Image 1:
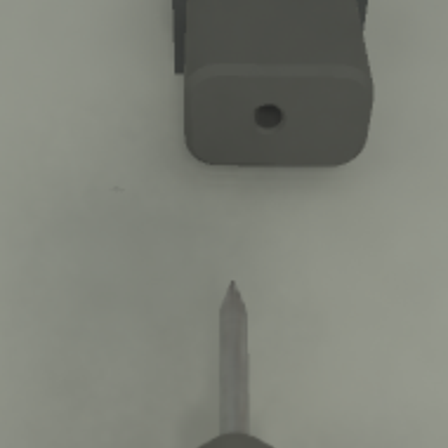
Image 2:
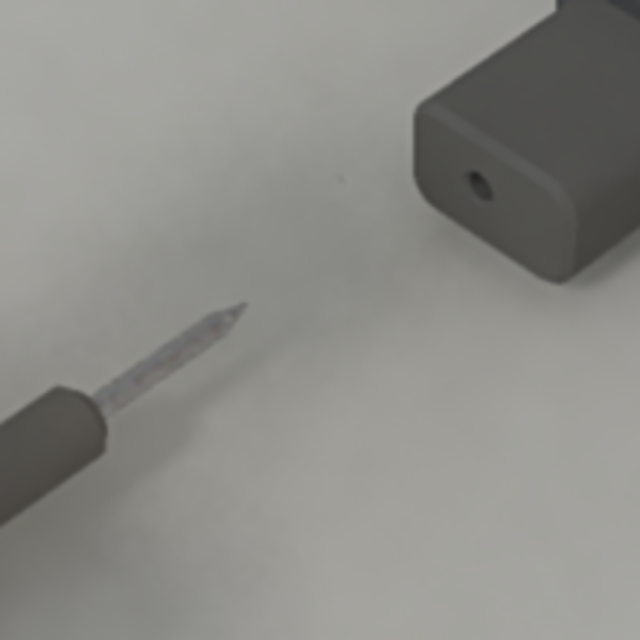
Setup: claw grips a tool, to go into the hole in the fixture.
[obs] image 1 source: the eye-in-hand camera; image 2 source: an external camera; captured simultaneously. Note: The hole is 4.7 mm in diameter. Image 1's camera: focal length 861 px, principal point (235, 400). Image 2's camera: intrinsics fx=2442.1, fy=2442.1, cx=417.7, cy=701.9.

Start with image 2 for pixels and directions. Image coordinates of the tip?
(247, 304)
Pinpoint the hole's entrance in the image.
(478, 189)
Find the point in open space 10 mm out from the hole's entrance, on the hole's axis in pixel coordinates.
(429, 223)
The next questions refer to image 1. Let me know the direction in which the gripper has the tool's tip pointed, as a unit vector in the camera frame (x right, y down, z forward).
[-0.01, -0.79, 0.62]
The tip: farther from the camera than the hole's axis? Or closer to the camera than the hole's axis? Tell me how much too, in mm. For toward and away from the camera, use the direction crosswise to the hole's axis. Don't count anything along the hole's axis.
0.8 mm closer
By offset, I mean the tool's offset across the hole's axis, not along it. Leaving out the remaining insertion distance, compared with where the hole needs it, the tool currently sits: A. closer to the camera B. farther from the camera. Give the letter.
A
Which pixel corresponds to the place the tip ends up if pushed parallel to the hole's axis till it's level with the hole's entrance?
(229, 117)
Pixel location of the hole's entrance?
(268, 119)
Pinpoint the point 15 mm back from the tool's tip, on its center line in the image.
(233, 363)
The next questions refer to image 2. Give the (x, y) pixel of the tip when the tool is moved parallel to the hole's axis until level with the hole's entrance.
(444, 165)
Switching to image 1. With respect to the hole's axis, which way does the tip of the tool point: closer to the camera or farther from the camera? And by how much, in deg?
0 deg
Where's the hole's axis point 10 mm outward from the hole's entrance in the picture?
(270, 155)
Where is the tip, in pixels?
(232, 282)
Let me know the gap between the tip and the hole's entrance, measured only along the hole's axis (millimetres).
39.1
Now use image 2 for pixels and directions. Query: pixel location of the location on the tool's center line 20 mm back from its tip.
(137, 380)
